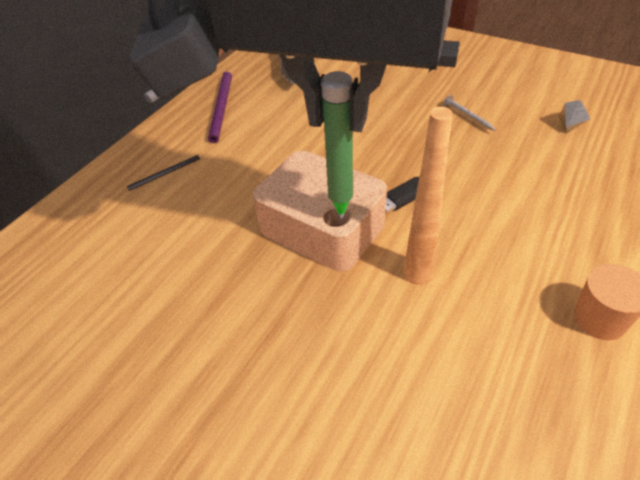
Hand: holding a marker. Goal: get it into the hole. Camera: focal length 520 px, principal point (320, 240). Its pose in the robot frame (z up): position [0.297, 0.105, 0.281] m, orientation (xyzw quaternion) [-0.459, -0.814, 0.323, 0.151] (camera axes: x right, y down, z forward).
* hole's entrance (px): (336, 215)
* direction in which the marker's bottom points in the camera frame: [0.05, 0.66, 0.75]
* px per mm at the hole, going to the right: 1.5
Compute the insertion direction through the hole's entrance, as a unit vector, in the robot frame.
[0.00, 0.00, -1.00]
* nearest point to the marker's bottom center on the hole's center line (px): (336, 215)
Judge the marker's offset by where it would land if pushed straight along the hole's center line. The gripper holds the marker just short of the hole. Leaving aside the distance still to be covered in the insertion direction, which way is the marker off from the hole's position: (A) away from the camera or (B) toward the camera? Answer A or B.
B
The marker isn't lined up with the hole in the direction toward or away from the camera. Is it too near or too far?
Too near
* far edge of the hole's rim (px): (335, 206)
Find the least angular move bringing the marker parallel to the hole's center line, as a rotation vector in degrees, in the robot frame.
[0, 0, 0]
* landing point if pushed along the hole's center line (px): (341, 217)
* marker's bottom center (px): (341, 217)
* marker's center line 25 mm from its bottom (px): (340, 189)
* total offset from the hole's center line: 3.8 mm
